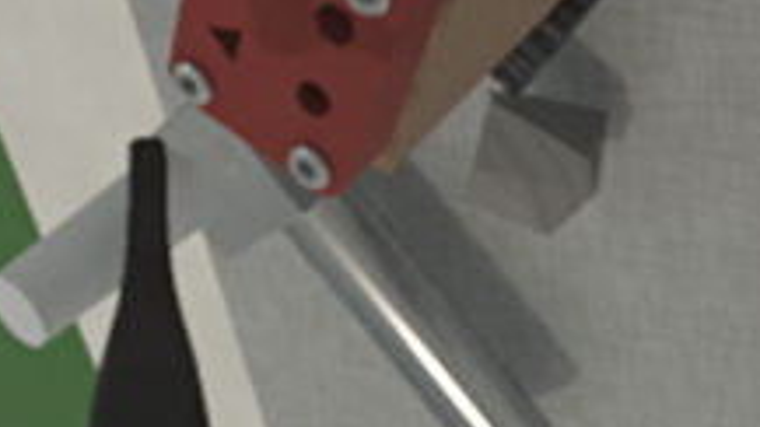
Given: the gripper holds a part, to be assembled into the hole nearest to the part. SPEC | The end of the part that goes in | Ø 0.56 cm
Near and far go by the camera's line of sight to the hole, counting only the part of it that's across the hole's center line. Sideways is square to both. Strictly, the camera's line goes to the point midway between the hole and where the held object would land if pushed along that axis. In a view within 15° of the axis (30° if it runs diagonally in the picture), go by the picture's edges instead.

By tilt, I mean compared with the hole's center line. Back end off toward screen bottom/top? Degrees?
Toward screen top, 2°

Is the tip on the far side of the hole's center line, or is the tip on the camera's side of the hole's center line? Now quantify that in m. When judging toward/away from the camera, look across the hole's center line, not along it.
0.000 m

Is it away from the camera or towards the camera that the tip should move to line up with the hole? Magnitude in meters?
0.000 m
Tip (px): (224, 152)
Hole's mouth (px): (312, 99)
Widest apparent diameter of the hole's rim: 44 px
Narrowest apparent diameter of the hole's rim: 28 px
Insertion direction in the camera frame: [0.66, -0.48, 0.57]
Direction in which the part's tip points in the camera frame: [0.69, -0.47, 0.55]
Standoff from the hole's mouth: 0.017 m
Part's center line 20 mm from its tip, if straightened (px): (120, 239)
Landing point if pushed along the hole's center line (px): (301, 87)
